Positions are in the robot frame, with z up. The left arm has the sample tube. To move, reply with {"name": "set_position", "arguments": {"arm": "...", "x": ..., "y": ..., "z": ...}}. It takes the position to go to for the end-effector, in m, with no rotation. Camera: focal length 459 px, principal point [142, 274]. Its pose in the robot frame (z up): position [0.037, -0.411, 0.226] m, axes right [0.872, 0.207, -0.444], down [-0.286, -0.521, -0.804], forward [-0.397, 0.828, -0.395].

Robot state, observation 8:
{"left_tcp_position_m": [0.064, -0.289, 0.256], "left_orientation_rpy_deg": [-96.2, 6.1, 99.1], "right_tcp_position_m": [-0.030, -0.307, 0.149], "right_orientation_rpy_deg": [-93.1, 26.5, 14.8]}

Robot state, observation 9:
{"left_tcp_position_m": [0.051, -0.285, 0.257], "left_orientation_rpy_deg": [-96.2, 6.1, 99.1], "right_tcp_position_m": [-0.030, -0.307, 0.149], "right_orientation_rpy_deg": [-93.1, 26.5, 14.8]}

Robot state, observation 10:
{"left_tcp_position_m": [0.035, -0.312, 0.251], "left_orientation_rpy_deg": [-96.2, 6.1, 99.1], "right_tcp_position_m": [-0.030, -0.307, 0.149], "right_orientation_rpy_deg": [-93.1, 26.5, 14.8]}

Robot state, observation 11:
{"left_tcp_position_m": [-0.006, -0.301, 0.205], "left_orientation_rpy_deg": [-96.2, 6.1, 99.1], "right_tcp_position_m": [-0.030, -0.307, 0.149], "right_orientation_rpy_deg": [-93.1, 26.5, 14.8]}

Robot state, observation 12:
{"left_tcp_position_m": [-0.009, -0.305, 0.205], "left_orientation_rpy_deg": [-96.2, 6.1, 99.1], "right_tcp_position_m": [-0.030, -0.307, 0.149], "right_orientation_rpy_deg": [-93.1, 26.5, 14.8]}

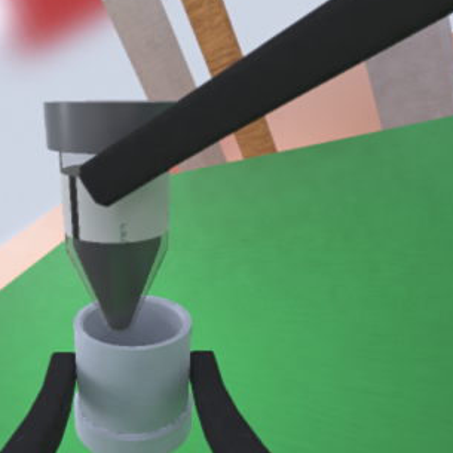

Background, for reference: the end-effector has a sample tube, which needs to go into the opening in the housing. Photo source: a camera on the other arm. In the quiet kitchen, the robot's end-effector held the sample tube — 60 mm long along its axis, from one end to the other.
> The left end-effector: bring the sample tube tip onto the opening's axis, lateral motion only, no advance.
{"name": "set_position", "arguments": {"arm": "left", "x": -0.007, "y": -0.298, "z": 0.203}}
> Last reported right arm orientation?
[-93.1, 26.5, 14.8]
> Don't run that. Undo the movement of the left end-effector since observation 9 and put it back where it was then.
{"name": "set_position", "arguments": {"arm": "left", "x": 0.051, "y": -0.285, "z": 0.257}}
